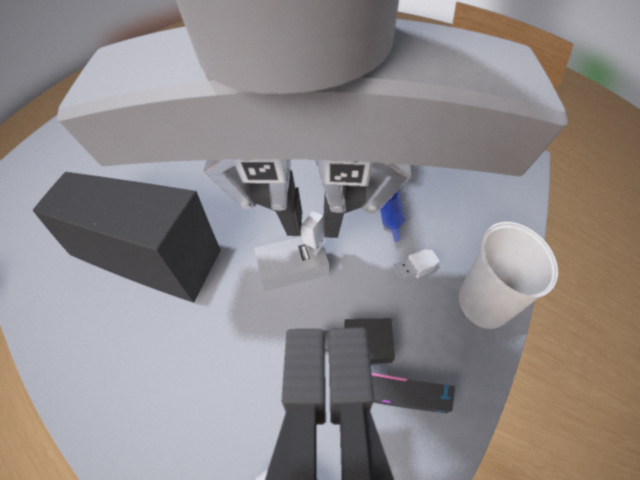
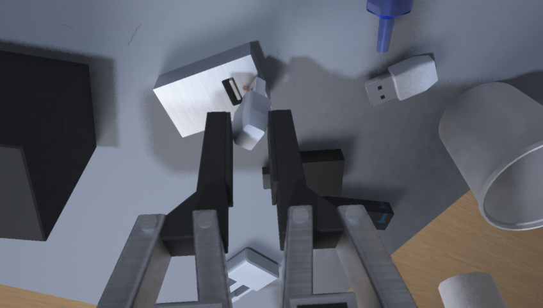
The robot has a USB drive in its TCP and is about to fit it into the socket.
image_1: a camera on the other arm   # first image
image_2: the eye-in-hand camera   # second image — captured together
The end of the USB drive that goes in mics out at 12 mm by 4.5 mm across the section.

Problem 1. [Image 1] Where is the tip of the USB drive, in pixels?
(317, 247)

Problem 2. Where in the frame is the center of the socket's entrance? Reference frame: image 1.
(303, 252)

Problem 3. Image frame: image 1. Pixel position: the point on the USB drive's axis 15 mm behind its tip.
(315, 234)

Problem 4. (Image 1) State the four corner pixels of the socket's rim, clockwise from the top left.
(297, 245), (305, 243), (310, 259), (302, 261)

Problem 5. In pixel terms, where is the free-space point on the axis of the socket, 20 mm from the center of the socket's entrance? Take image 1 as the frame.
(302, 232)

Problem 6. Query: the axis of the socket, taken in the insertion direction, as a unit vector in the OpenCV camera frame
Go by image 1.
[0.01, 0.62, 0.79]

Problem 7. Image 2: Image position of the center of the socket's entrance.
(233, 91)

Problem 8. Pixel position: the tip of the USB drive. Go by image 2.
(254, 89)

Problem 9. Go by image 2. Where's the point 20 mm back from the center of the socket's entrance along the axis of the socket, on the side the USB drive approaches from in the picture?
(231, 117)

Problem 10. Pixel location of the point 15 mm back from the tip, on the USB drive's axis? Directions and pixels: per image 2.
(251, 111)

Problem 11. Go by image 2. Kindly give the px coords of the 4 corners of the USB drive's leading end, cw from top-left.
(256, 75), (266, 81), (251, 101), (242, 97)

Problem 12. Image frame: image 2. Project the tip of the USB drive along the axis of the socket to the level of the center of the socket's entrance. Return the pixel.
(254, 86)

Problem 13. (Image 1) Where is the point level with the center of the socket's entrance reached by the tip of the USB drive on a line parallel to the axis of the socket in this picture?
(317, 249)

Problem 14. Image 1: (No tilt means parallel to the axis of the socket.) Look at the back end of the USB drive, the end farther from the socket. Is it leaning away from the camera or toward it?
Toward it

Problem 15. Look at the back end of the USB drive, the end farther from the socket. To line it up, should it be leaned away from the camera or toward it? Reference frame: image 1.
Away

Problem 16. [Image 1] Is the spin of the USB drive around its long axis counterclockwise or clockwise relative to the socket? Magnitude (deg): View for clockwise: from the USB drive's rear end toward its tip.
50° clockwise

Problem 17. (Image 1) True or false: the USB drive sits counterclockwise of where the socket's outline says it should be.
False.

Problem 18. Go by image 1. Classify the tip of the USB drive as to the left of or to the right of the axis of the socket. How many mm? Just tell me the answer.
9.1 mm right

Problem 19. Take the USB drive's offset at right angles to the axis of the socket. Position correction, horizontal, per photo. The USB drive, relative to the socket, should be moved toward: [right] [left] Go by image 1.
Left

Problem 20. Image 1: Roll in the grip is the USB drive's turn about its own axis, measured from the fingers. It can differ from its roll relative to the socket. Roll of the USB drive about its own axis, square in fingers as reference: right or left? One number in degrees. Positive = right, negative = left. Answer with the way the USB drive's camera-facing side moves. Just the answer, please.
-30

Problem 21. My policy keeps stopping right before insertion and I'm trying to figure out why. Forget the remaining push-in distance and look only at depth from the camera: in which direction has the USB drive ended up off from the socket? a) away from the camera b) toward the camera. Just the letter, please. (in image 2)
b

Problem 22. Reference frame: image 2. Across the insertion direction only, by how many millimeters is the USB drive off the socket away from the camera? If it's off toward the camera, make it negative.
-2.8 mm

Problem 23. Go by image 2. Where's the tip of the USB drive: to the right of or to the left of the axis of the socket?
right

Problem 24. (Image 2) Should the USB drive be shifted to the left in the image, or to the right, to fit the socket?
It should be shifted to the left.
